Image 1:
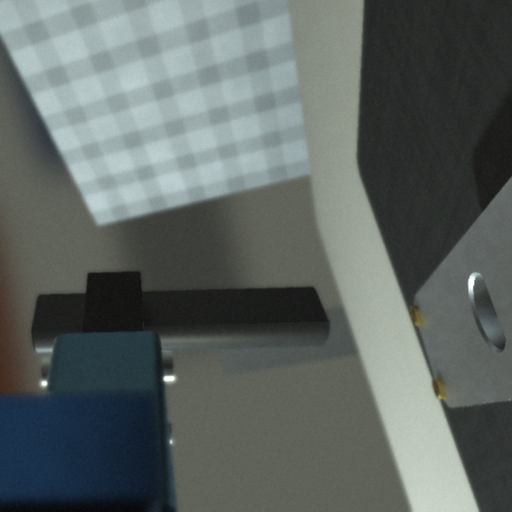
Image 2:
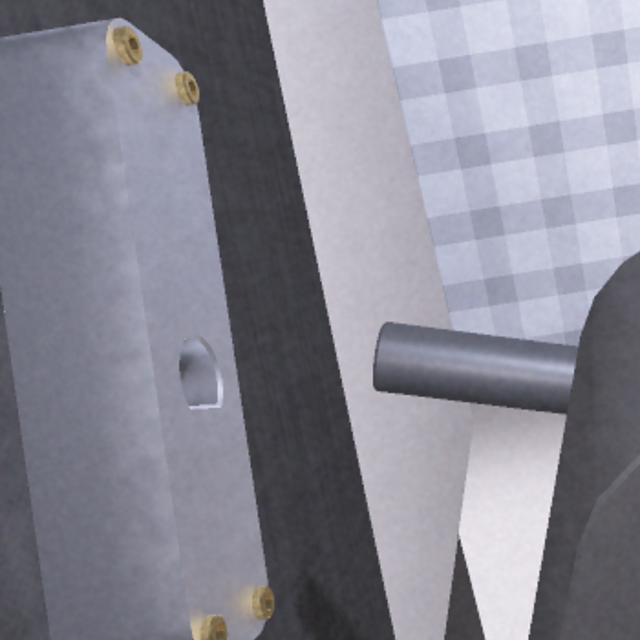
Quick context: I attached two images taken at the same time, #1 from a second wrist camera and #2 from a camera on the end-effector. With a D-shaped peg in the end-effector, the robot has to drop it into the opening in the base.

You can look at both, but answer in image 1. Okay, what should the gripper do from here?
Swing the D-shaped peg's rear end 8° down in the image and 15° away from the camera, pivoting on its tip. Roll it 34° clockwise, as seen from its rear end. Shift the D-shaped peg 4.9 mm down in the image. Then slide it straight in.
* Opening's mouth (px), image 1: [485, 312]
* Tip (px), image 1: [320, 316]
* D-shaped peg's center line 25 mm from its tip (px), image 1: [202, 319]
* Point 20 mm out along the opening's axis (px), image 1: [378, 330]
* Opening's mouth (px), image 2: [202, 379]
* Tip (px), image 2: [379, 357]
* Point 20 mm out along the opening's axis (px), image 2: [313, 361]
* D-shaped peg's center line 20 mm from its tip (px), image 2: [489, 371]
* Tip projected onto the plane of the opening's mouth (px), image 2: [214, 383]
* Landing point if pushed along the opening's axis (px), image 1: [478, 287]
